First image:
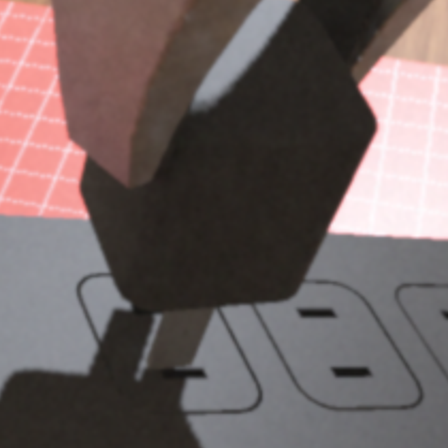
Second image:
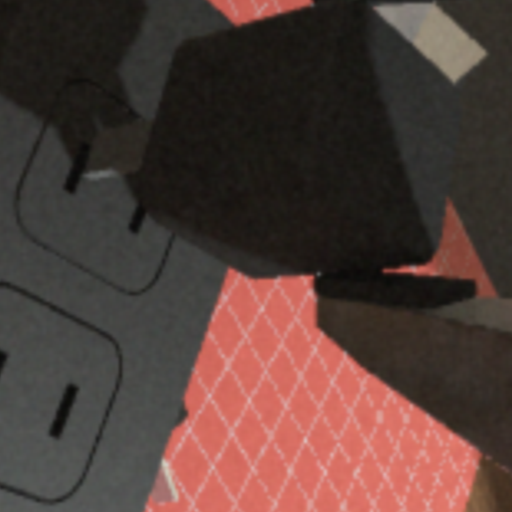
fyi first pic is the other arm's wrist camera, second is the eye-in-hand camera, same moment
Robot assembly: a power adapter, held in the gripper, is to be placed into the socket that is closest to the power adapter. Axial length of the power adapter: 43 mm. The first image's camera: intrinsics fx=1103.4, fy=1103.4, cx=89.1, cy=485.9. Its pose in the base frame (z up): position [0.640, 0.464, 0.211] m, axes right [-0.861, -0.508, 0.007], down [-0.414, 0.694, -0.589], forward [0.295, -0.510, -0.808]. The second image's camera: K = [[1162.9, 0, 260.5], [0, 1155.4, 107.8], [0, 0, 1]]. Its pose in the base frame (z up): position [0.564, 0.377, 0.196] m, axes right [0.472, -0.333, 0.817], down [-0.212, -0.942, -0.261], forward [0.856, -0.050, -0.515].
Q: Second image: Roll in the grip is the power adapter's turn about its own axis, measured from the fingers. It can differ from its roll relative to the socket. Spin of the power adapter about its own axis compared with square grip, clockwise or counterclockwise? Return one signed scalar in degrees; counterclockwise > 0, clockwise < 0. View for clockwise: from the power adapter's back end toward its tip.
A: -29.1

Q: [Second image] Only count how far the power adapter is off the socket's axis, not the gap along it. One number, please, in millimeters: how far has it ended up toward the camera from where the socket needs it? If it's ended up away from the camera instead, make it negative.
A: -2 mm

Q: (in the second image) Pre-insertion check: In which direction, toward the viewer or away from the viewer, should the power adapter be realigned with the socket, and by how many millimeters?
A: Toward the viewer, 2 mm

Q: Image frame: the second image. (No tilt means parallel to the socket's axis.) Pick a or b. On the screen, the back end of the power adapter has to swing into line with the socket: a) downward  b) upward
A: a

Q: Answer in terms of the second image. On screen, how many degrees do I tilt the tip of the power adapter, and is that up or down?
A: 8.8°, up
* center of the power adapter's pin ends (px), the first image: (154, 330)
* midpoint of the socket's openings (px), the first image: (168, 340)
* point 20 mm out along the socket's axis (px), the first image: (221, 226)
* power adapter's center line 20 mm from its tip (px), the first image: (192, 223)
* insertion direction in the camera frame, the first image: [-0.29, 0.63, 0.72]
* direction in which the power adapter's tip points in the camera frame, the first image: [-0.19, 0.55, 0.81]
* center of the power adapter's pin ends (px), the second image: (127, 177)
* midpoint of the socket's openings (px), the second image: (110, 189)
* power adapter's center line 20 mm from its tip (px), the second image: (236, 157)
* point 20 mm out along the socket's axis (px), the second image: (222, 196)
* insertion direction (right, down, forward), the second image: [-0.76, 0.00, 0.65]
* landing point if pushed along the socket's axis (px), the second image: (121, 176)
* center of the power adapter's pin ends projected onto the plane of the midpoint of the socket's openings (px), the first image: (151, 335)

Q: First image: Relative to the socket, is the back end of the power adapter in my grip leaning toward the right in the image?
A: No
